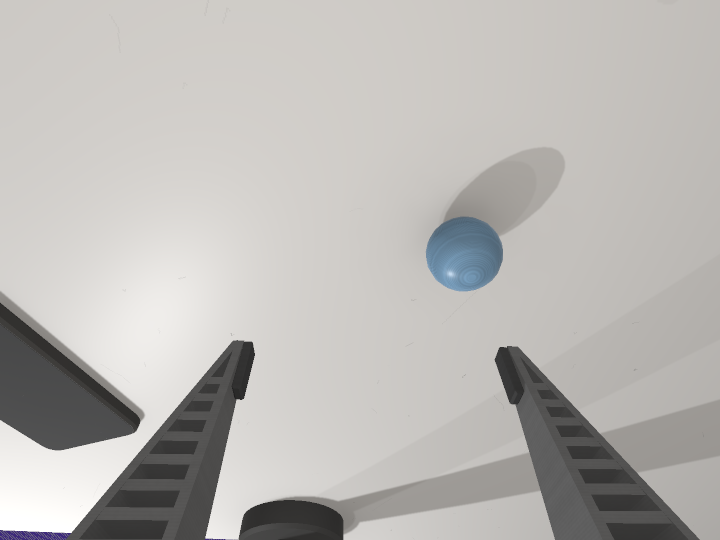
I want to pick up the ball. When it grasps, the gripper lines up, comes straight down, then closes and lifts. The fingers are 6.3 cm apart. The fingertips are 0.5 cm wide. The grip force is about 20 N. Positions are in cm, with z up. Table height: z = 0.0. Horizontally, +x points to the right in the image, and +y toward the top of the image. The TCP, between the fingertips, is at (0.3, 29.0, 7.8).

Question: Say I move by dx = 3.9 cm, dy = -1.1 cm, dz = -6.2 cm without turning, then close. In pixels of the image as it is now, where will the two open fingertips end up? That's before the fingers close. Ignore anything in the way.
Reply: (387, 246) and (543, 251)

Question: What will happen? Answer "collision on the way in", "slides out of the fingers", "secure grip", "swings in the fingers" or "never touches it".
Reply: secure grip
